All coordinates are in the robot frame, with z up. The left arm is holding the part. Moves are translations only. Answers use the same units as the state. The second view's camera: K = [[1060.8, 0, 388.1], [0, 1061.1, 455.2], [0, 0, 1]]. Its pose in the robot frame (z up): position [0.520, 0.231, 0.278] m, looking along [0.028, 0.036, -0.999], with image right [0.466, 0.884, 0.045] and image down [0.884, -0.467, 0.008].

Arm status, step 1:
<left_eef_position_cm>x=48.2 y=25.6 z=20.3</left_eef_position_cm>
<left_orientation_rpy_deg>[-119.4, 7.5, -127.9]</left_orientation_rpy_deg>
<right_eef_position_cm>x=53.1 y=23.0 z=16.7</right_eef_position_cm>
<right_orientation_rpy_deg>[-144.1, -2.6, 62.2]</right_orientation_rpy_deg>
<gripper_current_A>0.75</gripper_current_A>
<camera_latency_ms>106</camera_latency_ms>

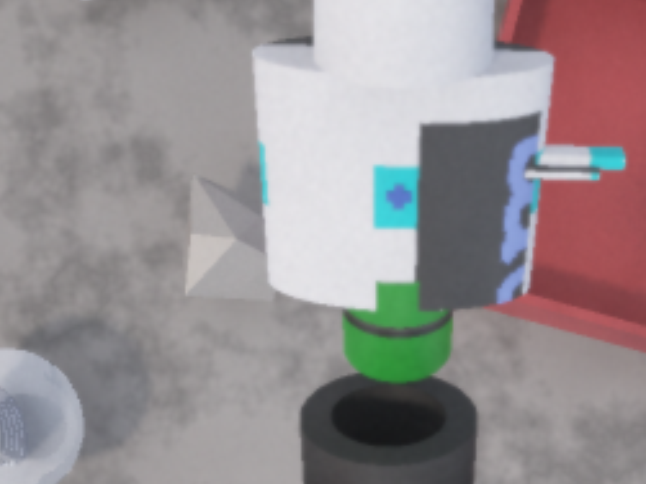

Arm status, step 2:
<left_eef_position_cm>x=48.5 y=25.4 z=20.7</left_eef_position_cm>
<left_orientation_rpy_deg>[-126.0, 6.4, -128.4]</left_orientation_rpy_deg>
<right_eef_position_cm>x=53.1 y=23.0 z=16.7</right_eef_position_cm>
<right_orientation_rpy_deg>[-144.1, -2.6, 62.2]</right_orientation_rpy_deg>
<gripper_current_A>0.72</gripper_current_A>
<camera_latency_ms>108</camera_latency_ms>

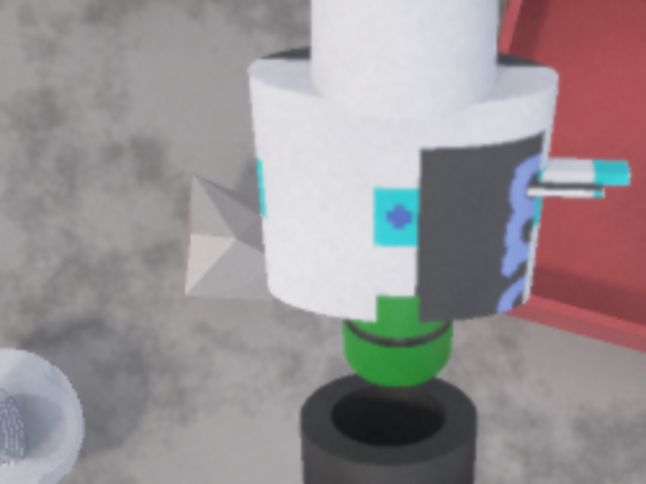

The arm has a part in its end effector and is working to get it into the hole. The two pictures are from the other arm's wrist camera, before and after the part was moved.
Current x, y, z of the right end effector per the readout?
x=53.1 y=23.0 z=16.7
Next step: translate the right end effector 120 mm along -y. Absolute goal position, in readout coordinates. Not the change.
x=53.1 y=11.0 z=16.7
